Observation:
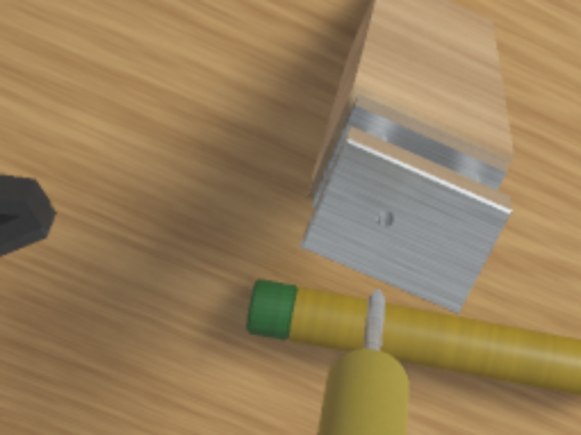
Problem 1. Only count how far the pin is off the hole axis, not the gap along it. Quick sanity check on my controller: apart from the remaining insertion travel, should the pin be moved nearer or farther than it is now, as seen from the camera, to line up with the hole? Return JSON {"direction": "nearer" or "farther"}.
{"direction": "nearer"}

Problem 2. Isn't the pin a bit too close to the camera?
No

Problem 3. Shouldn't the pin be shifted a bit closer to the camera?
Yes
